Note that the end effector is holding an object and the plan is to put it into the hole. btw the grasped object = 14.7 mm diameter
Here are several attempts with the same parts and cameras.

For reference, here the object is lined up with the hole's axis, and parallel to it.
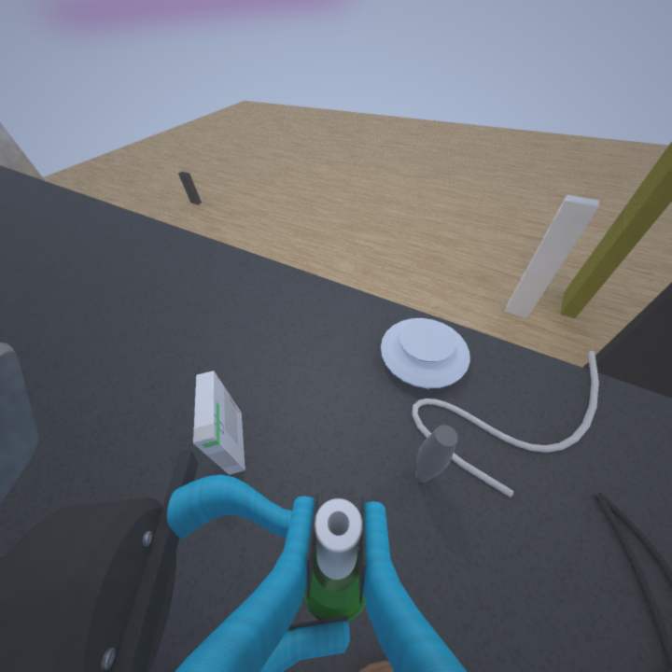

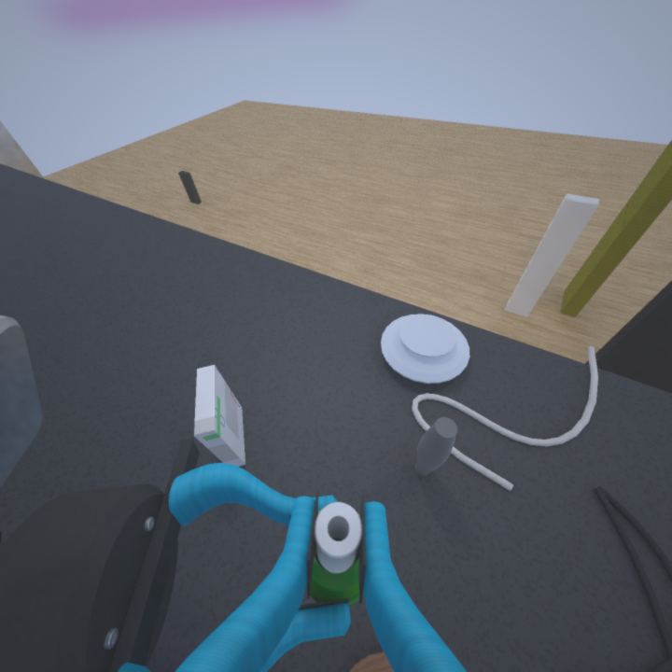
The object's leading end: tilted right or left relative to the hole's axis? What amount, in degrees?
0°
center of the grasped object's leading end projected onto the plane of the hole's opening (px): [336, 550]
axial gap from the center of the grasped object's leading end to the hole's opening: 1.9 mm

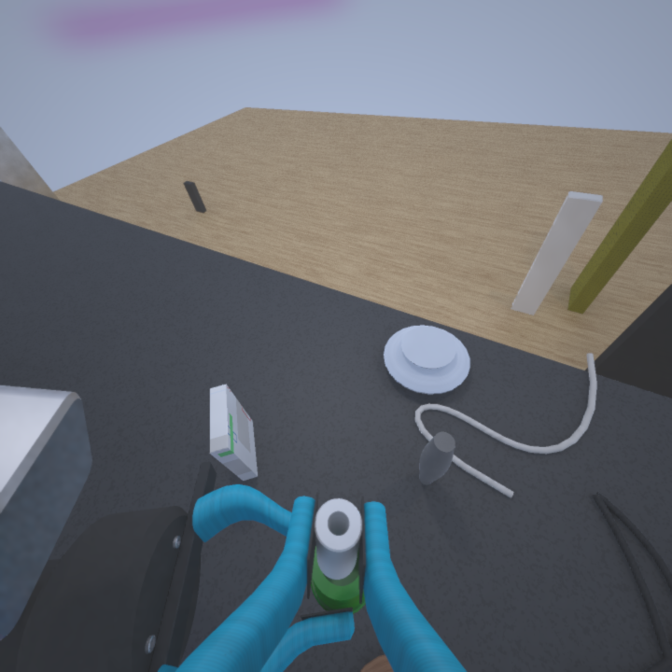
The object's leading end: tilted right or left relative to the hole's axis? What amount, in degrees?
2° left
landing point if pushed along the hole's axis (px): [337, 574]
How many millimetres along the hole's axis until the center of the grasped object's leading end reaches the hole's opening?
Can't tell exactly when looking along the axis: probably 16 to 33 mm. A look from the side would settle it.

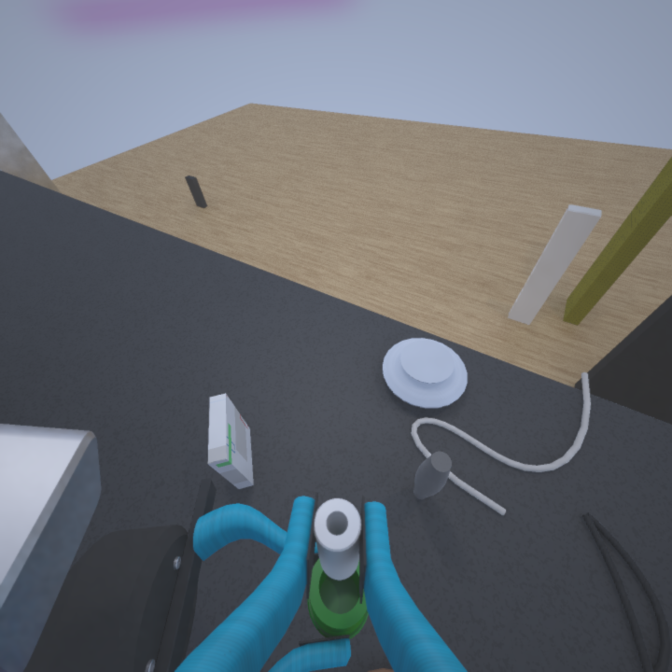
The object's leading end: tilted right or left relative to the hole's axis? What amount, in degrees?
3° right
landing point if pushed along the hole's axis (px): [337, 581]
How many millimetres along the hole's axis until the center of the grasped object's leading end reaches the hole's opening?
Can't tell exactly when looking along the axis: probably 27 to 46 mm. A look from the side would settle it.

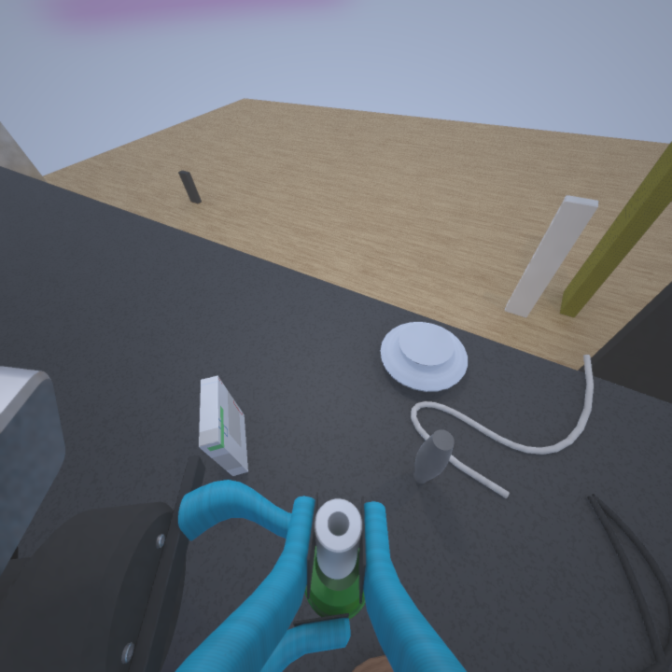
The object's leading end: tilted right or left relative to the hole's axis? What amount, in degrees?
0°
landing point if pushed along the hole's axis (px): [336, 566]
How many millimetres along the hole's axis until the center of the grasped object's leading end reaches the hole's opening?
Can't tell exactly when looking along the axis: probably 7 to 23 mm. A look from the side would settle it.
